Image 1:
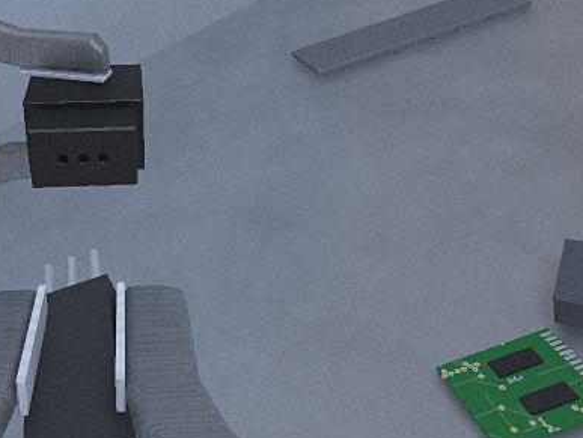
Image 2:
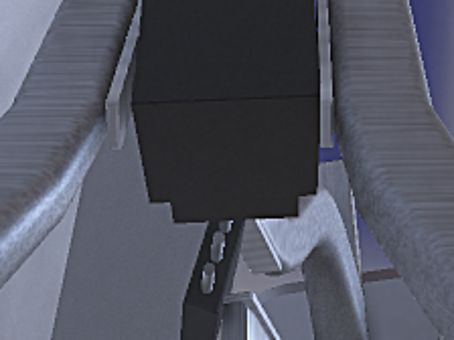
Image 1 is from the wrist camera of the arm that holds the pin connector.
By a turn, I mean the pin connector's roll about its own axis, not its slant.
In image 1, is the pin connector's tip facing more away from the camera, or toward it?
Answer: Away

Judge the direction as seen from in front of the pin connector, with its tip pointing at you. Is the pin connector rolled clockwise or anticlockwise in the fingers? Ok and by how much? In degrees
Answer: 17 deg clockwise

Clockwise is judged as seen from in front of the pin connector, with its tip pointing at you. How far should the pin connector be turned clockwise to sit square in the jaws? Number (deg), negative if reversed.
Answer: -17

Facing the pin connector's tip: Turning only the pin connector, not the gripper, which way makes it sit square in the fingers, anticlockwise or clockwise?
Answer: Anticlockwise

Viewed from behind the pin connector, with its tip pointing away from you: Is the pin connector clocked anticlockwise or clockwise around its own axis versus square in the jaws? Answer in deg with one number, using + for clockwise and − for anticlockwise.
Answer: -17
